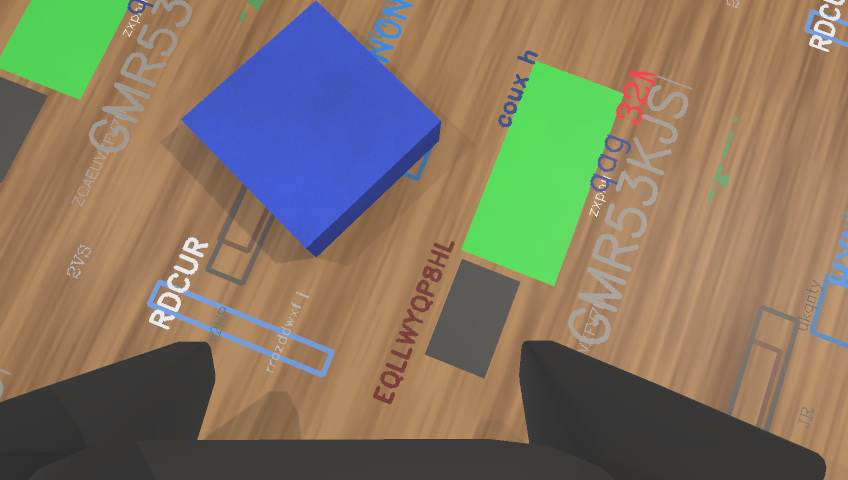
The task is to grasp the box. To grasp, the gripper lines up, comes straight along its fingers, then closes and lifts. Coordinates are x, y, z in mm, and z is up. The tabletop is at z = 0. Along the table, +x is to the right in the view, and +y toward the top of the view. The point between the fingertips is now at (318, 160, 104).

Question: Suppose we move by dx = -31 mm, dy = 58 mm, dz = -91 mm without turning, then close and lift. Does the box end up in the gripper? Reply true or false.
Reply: false

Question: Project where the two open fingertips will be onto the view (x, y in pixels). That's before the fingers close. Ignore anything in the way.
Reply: (219, 187) and (388, 187)
